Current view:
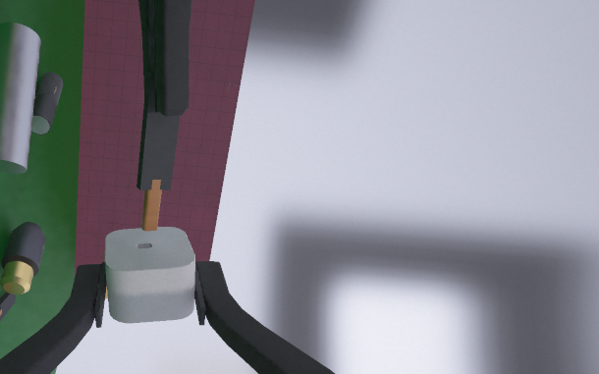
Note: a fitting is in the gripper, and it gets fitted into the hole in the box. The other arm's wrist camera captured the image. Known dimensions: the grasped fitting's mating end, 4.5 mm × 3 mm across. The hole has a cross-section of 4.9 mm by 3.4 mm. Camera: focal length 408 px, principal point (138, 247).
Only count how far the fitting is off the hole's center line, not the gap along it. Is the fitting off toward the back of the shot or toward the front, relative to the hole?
Toward the front
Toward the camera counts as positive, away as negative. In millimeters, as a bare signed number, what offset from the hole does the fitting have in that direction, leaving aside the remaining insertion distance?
3.0
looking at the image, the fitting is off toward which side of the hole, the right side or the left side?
the right side
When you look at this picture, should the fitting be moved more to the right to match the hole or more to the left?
left
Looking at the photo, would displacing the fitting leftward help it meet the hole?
Yes
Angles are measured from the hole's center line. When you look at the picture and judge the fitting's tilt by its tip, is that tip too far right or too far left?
The tip is too far left.
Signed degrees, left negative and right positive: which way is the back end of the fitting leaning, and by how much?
+7°
